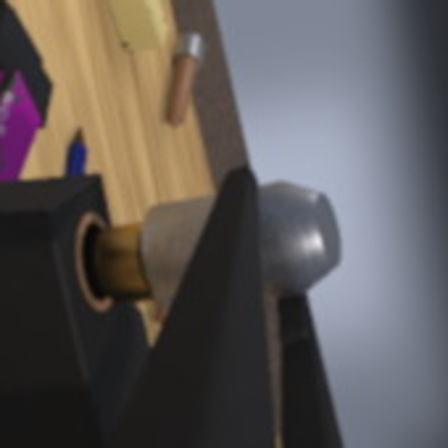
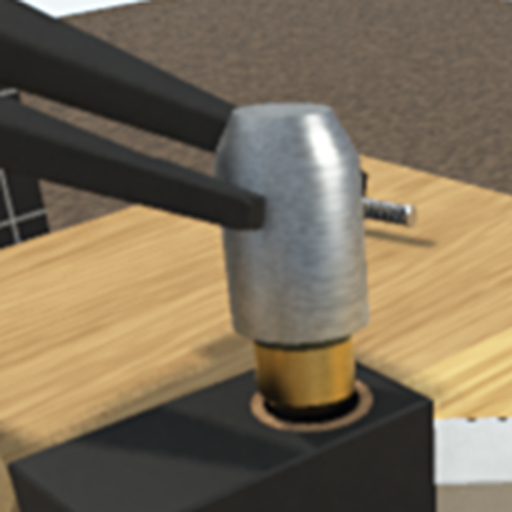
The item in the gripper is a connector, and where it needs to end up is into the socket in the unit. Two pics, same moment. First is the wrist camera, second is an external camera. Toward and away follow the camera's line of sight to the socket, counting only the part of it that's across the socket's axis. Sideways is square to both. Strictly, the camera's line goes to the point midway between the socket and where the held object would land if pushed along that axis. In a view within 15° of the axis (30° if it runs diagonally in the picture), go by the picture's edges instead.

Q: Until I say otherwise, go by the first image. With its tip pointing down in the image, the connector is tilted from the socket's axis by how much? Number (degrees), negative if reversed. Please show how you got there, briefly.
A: Tip at (104, 267)
30 mm back along its center line: (244, 245)
If it were straight, that would be at (251, 252)
The difference has a component of 7.4 px up in the image
At about 5.0 px/mm, that's 7.4 / 5.0 = 1.5 mm
Its rear end leans asin(1.5 / 30) = 3° that way, so its tip points down in the image
Final answer: 3
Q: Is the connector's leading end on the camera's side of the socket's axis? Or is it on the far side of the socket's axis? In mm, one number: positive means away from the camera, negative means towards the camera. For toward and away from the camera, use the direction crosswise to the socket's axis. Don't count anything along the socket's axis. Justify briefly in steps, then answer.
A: The first image: tip at (104, 267), socket at (97, 261)
The second image: tip at (308, 401), socket at (312, 401)
Let g be the gap along the axis, d the offset away from the first image's camera, and s the offset downward in the first image
s ≈ 1.2 mm
In the first image it looks 1.4 mm out along the axis: 0.93 g + 0.36 d = 1.4
In the second image it looks 0.0 mm out along the axis: 0.88 g - 0.45 d - 0.15 s = 0.0
Solving: g = 0.9 mm, d = 1.4 mm
Final answer: 1.4
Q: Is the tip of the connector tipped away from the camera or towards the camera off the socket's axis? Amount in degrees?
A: 7° away
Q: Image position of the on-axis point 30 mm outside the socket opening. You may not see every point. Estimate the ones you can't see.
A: (244, 247)
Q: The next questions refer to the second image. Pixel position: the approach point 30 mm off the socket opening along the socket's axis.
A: (296, 231)
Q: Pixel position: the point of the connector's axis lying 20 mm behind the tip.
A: (298, 285)
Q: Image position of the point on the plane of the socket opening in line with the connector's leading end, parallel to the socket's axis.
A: (308, 406)
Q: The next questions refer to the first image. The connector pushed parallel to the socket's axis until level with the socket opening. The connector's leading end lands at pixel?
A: (100, 267)
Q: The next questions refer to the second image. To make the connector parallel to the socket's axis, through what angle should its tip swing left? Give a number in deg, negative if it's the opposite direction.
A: 0
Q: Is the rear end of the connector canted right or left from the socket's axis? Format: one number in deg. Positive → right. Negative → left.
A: 0
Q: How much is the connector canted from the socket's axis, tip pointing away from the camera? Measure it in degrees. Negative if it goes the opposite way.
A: -8
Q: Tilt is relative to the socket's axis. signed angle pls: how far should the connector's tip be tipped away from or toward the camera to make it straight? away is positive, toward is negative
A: +8°
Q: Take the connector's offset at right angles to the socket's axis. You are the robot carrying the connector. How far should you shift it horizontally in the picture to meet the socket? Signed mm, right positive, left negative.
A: +0.7 mm
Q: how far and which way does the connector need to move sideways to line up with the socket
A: 0.7 mm right
